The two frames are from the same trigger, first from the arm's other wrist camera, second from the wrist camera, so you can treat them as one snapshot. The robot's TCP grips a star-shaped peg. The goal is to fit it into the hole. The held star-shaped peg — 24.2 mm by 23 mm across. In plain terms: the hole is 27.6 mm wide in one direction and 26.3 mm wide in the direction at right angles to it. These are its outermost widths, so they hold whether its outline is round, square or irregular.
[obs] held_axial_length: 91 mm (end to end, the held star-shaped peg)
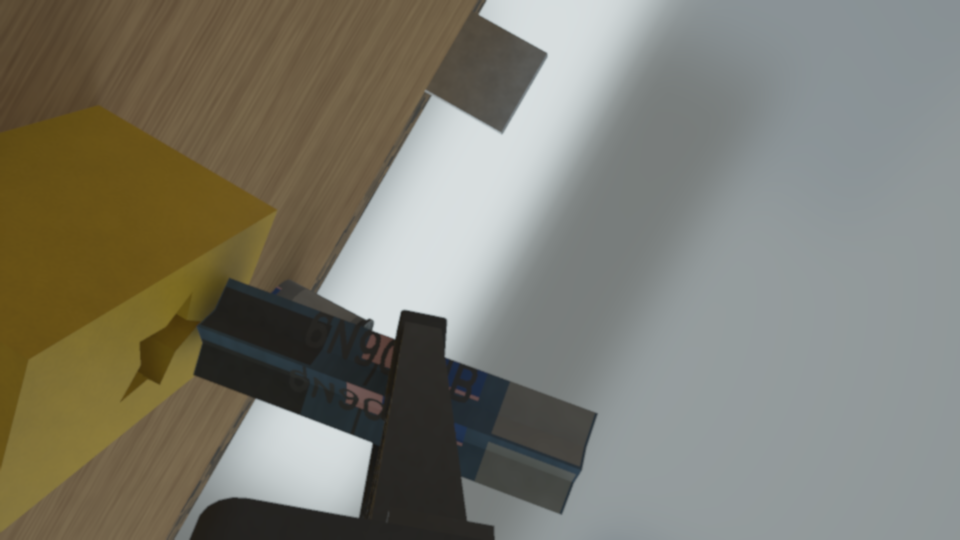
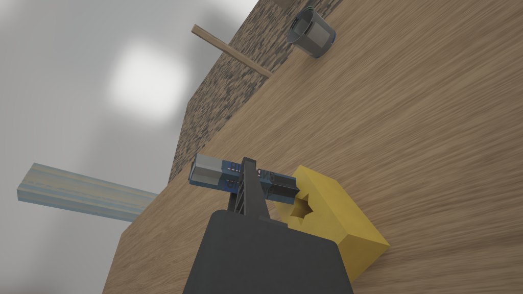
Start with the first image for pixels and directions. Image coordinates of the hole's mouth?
(163, 348)
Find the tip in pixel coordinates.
(217, 326)
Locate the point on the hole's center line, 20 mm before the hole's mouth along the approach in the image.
(240, 395)
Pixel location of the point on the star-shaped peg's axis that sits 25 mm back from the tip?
(314, 362)
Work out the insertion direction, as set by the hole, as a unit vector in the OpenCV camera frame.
[-0.86, -0.50, 0.08]
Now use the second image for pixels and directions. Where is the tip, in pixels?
(292, 191)
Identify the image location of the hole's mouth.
(301, 208)
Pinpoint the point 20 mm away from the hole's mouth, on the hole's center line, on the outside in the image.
(283, 202)
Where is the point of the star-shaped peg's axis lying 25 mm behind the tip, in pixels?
(267, 185)
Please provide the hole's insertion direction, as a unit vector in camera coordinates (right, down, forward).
[0.80, 0.35, 0.49]
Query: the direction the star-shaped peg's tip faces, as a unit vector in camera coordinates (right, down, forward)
[0.89, 0.26, 0.37]
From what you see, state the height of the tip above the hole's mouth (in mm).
2.4
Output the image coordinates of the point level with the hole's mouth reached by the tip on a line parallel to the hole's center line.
(294, 192)
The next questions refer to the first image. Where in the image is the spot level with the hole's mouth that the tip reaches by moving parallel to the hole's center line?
(208, 321)
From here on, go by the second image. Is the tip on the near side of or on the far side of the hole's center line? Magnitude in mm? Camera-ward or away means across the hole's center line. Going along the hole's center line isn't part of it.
14.8 mm to the far side
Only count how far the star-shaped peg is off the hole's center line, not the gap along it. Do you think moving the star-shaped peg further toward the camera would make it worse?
No
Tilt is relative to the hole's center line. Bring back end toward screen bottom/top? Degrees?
Toward screen top, 5.8°
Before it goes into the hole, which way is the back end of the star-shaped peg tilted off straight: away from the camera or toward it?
The back end is tilted 8.7° away from the camera.
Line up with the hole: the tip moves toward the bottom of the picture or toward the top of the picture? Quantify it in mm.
11.5 mm down
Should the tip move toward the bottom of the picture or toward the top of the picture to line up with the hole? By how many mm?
11.5 mm down
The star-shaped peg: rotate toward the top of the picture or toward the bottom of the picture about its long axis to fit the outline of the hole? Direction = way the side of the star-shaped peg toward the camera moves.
Down
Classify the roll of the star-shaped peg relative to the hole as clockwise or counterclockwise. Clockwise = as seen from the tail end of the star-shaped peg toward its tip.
Counterclockwise
